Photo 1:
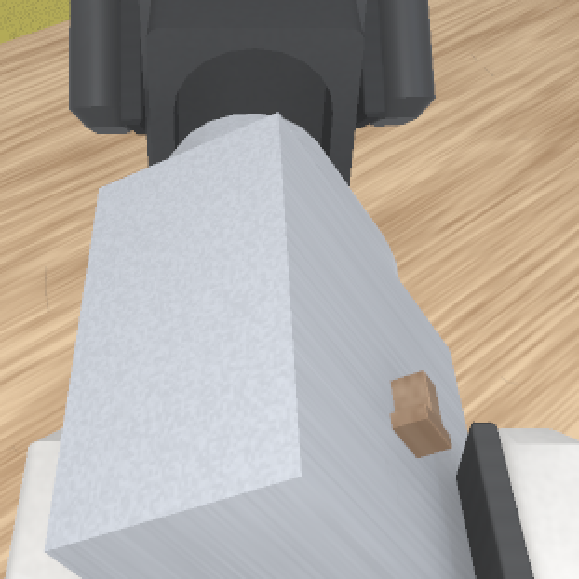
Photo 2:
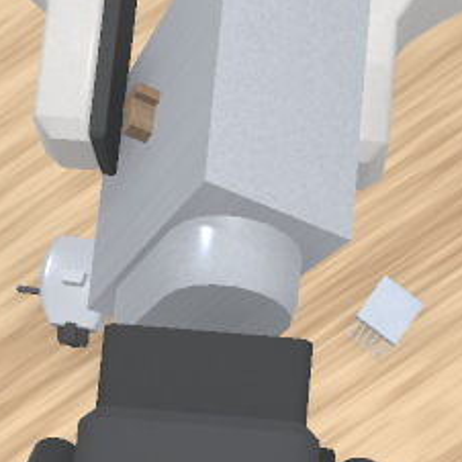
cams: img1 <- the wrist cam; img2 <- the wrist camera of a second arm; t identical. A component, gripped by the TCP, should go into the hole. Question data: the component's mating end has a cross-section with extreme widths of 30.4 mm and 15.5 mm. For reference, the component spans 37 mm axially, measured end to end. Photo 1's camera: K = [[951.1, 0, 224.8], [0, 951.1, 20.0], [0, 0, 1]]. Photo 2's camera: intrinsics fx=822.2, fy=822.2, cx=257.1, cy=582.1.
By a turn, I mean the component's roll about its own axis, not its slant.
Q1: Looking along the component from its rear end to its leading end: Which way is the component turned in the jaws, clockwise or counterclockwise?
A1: Counterclockwise
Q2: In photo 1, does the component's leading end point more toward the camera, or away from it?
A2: Away
